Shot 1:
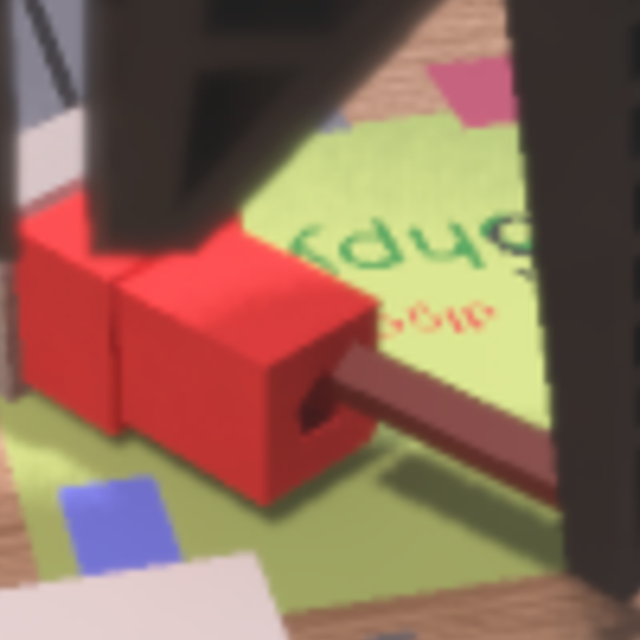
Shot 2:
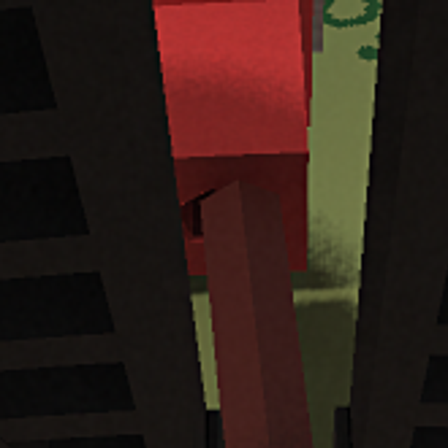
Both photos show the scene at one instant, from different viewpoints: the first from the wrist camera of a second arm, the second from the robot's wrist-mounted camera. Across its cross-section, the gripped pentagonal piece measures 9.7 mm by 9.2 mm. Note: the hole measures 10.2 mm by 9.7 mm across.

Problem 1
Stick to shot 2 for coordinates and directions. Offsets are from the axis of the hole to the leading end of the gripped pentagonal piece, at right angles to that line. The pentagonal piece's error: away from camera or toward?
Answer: Toward the camera.
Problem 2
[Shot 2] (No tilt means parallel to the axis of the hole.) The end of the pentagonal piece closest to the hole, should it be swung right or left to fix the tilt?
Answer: It should be swung right.
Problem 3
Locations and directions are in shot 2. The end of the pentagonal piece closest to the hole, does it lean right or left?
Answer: It leans left.
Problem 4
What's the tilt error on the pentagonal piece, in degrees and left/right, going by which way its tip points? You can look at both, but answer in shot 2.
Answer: 3.9° left
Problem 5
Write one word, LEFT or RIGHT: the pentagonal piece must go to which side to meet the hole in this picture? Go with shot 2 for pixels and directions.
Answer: LEFT
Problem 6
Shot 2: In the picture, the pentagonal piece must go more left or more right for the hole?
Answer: More left
